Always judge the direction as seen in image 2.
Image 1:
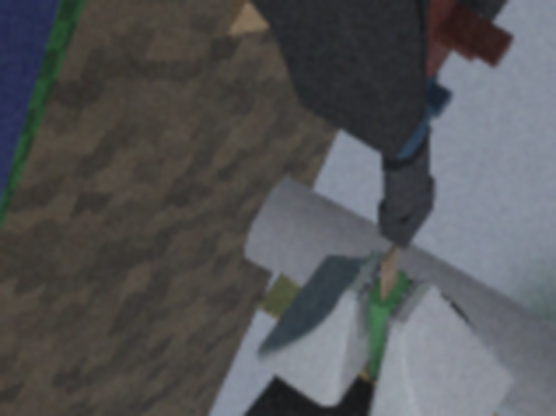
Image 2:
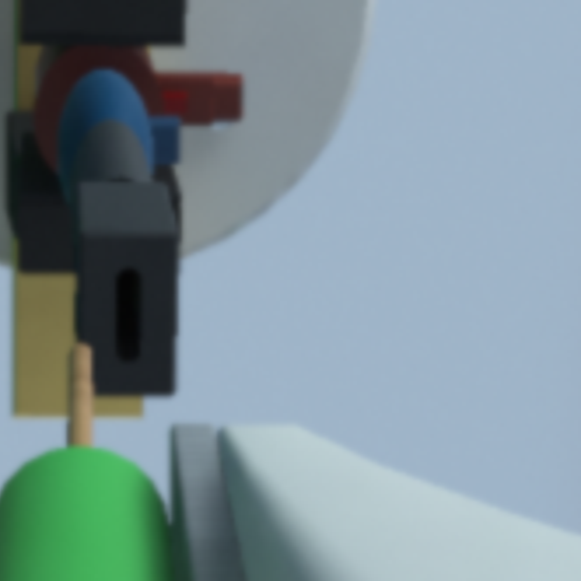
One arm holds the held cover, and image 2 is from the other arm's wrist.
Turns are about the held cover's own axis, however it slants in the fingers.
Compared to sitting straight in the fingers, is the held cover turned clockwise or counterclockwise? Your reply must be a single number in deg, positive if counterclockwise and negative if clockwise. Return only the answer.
0
